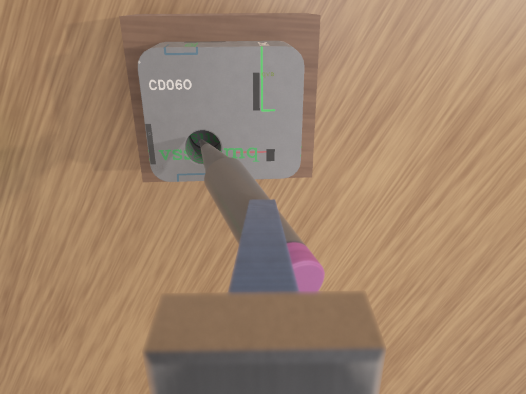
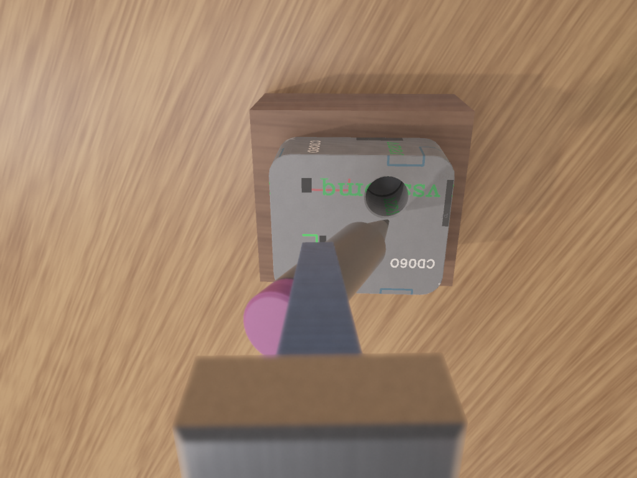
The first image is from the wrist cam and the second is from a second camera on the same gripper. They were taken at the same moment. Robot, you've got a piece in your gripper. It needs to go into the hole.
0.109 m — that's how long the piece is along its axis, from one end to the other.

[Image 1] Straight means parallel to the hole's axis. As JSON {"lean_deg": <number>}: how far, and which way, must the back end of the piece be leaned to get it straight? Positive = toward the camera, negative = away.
{"lean_deg": 2.7}
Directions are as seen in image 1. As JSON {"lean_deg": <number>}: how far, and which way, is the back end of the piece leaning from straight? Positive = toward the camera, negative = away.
{"lean_deg": -2.7}
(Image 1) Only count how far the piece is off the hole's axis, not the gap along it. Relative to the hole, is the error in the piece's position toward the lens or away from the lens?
Toward the lens
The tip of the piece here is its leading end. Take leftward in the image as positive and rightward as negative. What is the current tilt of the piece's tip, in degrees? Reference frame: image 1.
20.3°
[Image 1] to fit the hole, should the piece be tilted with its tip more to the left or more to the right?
right
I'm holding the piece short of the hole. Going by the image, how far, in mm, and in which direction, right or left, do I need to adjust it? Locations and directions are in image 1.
2 mm, right
